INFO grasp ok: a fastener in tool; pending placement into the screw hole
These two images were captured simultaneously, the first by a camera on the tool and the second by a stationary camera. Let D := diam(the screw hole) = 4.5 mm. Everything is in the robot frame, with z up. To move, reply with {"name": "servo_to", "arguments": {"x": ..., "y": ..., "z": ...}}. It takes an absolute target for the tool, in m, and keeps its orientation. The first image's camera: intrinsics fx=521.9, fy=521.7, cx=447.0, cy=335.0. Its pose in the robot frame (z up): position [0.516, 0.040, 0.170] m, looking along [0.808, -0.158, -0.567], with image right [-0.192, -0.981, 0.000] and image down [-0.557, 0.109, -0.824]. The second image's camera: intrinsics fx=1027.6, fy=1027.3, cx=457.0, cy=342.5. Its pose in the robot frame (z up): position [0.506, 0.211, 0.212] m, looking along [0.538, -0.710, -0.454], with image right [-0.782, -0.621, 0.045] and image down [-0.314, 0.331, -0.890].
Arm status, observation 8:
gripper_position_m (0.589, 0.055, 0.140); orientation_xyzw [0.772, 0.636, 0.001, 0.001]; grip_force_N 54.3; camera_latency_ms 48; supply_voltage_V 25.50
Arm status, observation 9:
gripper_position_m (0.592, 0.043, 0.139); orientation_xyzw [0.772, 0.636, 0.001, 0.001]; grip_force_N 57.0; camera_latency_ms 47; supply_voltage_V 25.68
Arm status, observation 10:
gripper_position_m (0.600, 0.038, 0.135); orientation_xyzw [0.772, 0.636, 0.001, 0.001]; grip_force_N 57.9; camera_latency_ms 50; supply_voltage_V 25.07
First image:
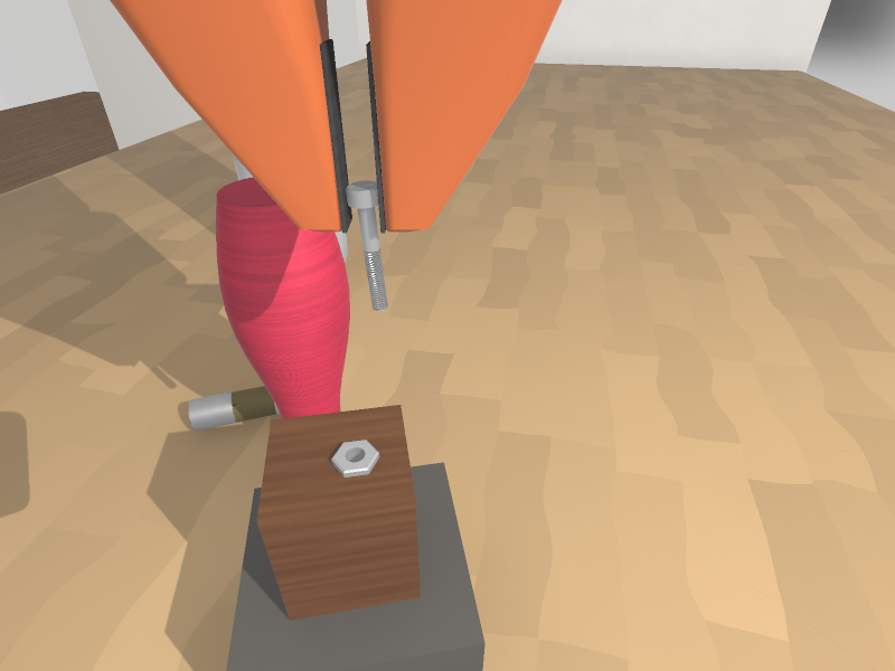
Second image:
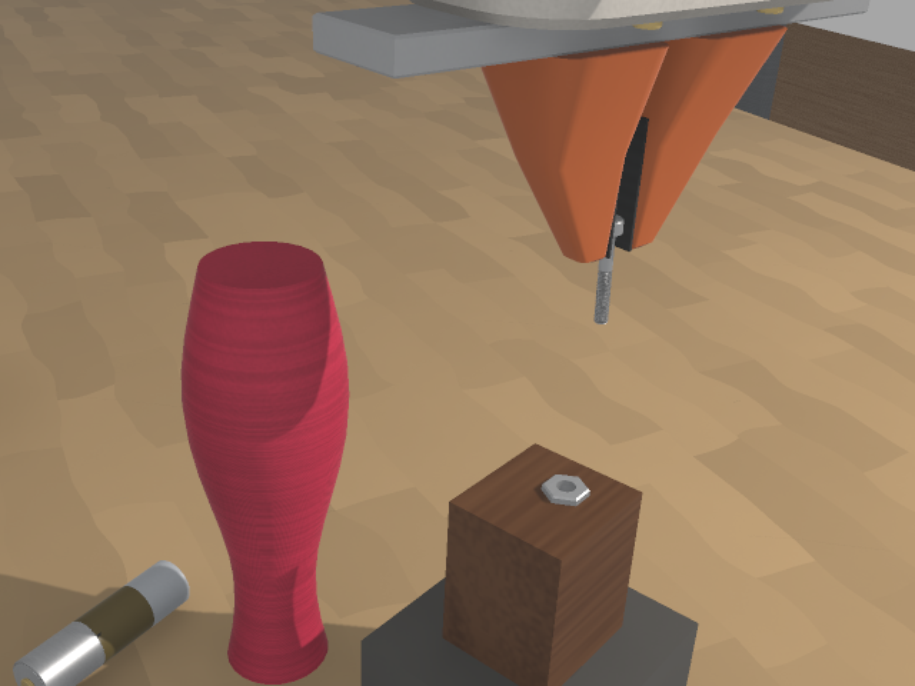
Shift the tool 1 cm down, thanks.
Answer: {"name": "servo_to", "arguments": {"x": 0.600, "y": 0.038, "z": 0.125}}
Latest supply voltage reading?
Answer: 25.07 V
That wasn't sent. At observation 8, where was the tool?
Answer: (0.589, 0.055, 0.140)
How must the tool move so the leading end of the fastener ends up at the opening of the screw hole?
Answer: {"name": "servo_to", "arguments": {"x": 0.599, "y": 0.046, "z": 0.098}}
